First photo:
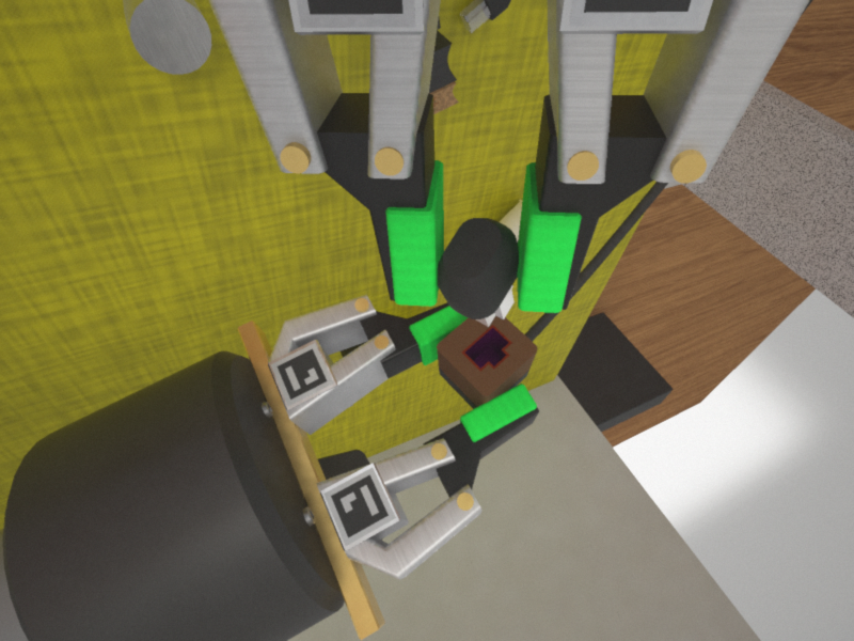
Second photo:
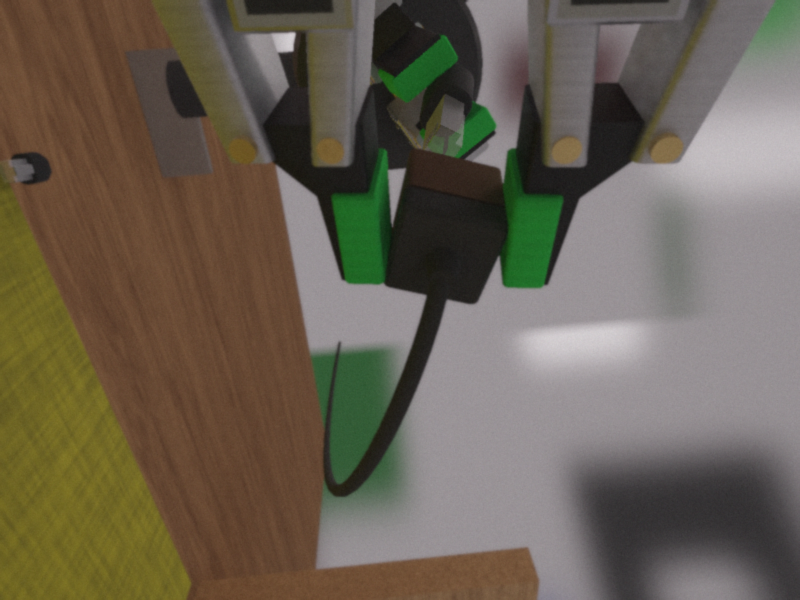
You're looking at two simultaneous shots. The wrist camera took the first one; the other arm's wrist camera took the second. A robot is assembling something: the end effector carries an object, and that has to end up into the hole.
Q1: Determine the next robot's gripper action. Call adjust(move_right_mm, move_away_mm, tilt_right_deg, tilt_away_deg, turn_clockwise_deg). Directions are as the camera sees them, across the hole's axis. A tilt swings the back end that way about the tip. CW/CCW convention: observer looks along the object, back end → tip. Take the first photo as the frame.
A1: adjust(1.2, -0.8, 8, 11, 14)
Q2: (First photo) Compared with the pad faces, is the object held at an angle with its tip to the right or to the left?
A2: Right
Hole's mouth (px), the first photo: [486, 347]
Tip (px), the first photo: [489, 300]
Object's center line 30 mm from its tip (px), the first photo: [473, 253]
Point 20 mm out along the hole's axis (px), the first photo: [491, 319]
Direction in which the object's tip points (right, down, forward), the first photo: [0.21, 0.26, 0.94]
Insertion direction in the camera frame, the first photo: [0.05, 0.42, 0.91]
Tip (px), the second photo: [440, 145]
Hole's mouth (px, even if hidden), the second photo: [444, 199]
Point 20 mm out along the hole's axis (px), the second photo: [445, 160]
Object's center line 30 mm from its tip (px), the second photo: [448, 85]
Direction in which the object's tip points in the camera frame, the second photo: [-0.13, 0.82, -0.55]
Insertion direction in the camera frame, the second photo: [-0.08, 0.69, -0.72]
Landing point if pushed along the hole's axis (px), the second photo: [438, 197]
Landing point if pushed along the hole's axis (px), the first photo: [483, 344]
